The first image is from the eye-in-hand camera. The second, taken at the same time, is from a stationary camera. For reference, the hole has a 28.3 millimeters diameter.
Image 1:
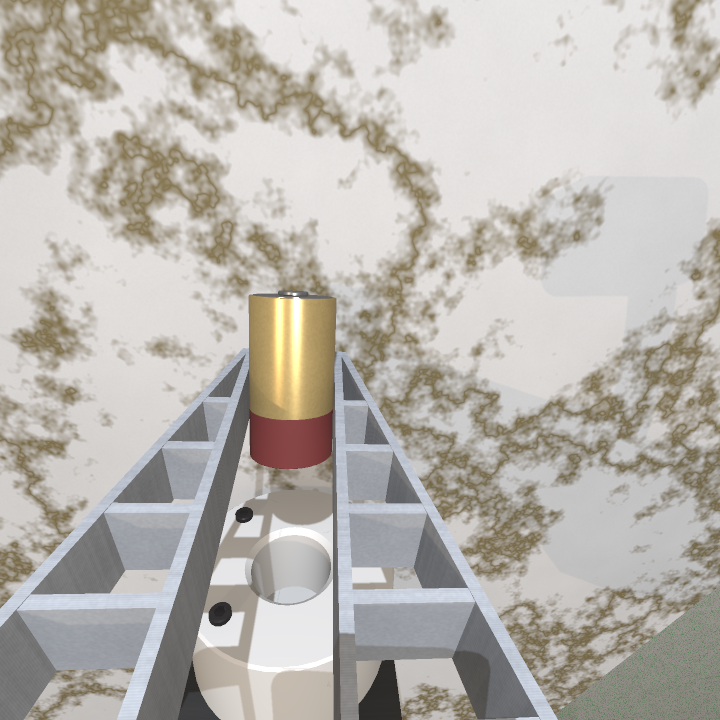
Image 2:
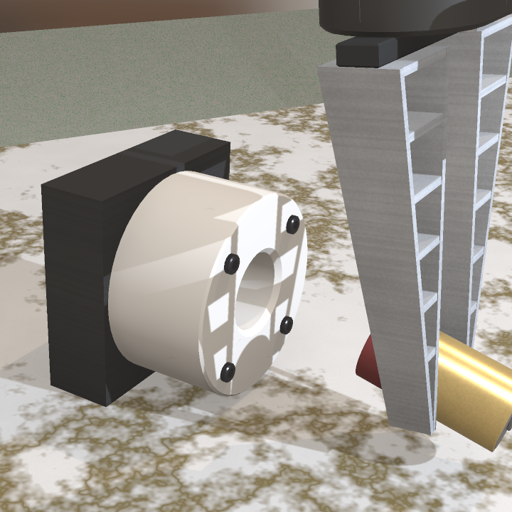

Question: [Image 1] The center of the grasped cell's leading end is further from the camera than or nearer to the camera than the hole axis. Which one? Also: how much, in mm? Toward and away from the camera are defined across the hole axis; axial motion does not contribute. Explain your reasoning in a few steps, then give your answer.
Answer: Image 1: leading end at (291, 452), hole at (291, 562)
Image 2: leading end at (374, 340), hole at (259, 292)
Let g be the gap along the axis, d the offset away from image 1's camera, and s the offset to the right in image 1
s ≈ 0.0 mm
In image 1 it looks 32.2 mm out along the axis: 0.64 g + 0.77 d = 32.2
In image 2 it looks 41.3 mm out along the axis: 0.9 g + 0.25 d - 0.36 s = 41.3
Solving: g = 44.6 mm, d = 4.8 mm
Answer: Further, 4.8 mm
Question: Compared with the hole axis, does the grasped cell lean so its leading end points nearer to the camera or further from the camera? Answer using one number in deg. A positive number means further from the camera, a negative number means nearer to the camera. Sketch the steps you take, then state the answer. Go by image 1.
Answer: If it were straight, the grasped cell would be seen about 53° from end-on
It's seen about 67° from end-on
Its back end leans 67 - 53 = 14° further from the camera, so its leading end points nearer to the camera
Answer: -14
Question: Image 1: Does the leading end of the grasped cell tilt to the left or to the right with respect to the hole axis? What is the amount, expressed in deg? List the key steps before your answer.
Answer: Leading end at (291, 452)
50 mm back along its center line: (293, 295)
If it were straight, that would be at (291, 302)
The difference has a component of 2.3 px to the right
At about 3.53 px/mm, that's 2.3 / 3.53 = 0.7 mm
Its back end leans asin(0.7 / 50) = 1° that way, so its leading end points to the left
Answer: Left, 1 deg
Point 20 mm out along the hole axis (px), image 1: (291, 520)
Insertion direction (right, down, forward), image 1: [-0.07, 0.91, 0.41]
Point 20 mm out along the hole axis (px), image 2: (309, 308)
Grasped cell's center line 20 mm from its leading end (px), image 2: (428, 369)
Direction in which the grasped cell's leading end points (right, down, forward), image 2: [-0.83, -0.45, 0.33]
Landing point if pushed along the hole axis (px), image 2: (259, 304)
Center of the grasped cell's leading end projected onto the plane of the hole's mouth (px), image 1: (291, 551)
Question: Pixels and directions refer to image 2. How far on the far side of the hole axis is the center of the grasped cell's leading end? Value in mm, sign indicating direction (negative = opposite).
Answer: 2.7
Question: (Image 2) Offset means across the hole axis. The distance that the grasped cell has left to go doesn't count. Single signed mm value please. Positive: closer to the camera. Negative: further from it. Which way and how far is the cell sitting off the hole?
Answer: -2.7
